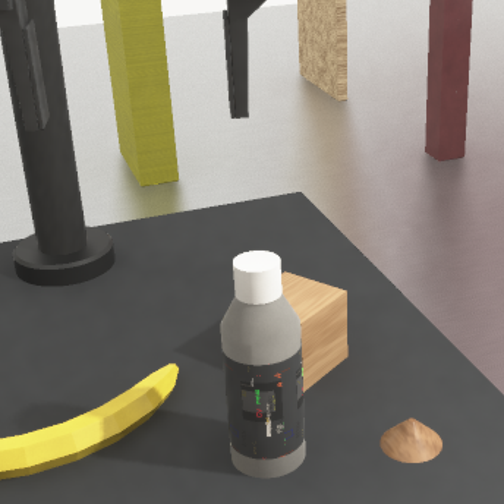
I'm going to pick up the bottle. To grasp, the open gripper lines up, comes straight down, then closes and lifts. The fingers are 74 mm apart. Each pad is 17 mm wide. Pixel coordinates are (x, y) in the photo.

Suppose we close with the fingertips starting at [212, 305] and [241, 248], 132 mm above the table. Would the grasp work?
No.
